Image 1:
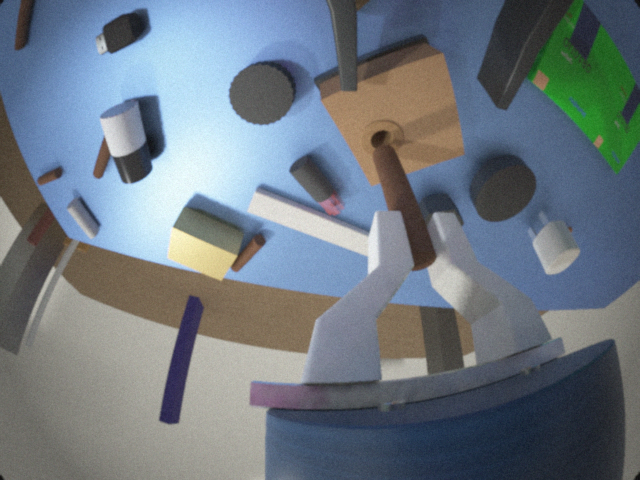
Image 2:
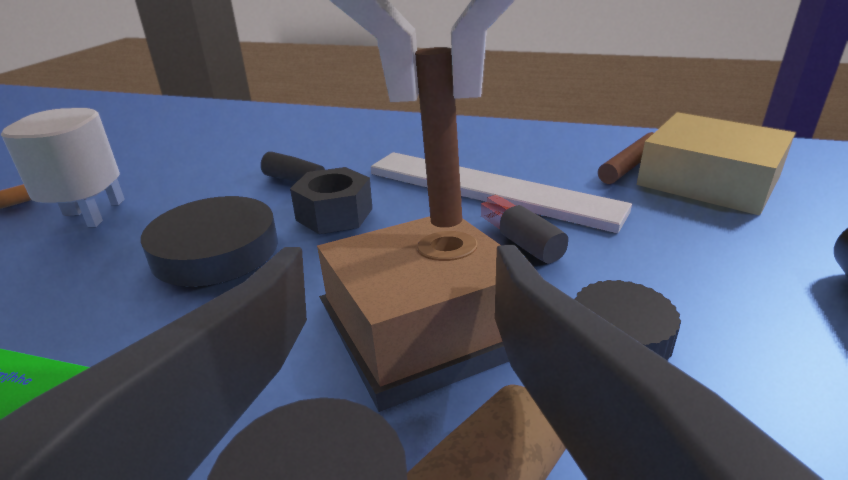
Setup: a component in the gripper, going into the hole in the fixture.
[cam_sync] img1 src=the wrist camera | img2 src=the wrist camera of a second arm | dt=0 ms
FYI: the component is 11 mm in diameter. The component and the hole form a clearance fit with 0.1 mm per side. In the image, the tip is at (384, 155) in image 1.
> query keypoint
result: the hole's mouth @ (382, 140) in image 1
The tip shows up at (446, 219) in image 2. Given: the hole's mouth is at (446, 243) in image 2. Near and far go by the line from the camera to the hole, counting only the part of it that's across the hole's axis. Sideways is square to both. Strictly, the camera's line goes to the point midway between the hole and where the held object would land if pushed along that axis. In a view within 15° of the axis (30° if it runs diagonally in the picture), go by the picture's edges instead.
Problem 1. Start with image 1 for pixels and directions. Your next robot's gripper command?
Swing the component's back end 3 deg to the far side, pivoting on its tip. Move the component 1.4 mm right and 2.8 mm to the near side. Then slide it straight in.
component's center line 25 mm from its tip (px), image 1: (397, 191)
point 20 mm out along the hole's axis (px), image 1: (391, 167)
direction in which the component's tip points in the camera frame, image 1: [-0.01, -0.79, 0.61]
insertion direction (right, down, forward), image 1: [0.00, -0.82, 0.57]
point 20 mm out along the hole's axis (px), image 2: (443, 189)
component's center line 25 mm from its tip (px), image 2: (441, 151)
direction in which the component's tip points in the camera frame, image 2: [0.09, 0.87, 0.49]
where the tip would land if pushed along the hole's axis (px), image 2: (447, 239)
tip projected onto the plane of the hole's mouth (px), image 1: (381, 145)

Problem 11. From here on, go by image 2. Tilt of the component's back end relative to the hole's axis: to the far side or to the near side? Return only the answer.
near side

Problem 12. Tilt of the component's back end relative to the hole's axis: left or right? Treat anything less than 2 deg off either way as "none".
none

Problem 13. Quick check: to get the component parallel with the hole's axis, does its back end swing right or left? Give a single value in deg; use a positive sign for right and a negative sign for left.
1
